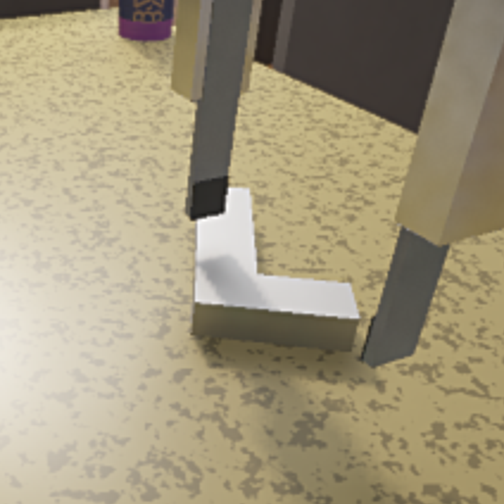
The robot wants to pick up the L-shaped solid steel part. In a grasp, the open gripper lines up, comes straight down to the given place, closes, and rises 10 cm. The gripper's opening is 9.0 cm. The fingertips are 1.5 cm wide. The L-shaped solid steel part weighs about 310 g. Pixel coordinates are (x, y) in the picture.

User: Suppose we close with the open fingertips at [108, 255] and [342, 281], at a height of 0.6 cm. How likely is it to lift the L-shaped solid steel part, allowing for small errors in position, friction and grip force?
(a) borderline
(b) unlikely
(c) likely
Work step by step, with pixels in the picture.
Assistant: Way in: clear.
The fingers overlap it by 0.9 cm from their tips.
Width at the pads: 2.2 cm
Once gripped, the pads press on it head-on.
Weight: about 310 g
Center of mass: [241, 267], 0.6 cm horizontally from the middle of where it's gripped
The pads can hold that.
Answer: c
